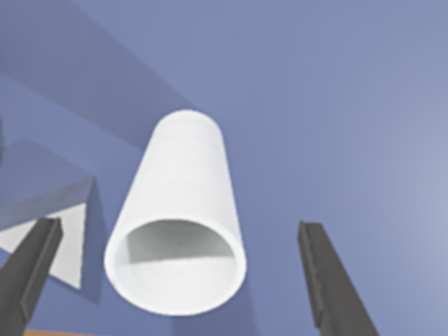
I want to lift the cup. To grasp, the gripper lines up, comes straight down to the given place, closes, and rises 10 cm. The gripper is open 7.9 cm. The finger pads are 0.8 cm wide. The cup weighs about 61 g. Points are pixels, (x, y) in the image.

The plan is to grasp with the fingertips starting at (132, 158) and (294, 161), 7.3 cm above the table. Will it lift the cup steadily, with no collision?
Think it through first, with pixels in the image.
Way in: clear.
The fingers overlap it by 4.0 cm from their tips.
They only catch its edge, so the first finger pushes it aside.
Answer: No
